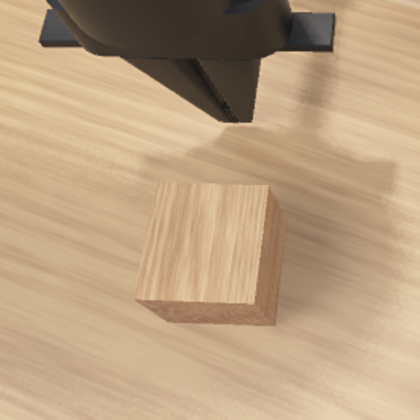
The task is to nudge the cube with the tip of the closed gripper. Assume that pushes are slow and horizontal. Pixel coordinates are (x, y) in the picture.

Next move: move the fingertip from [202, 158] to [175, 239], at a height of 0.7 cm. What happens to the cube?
It slides, and turns counterclockwise by about 20° (seen from above).

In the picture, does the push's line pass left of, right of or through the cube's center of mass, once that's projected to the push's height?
Left of it

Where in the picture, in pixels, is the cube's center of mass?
[216, 255]

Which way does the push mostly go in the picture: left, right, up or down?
down
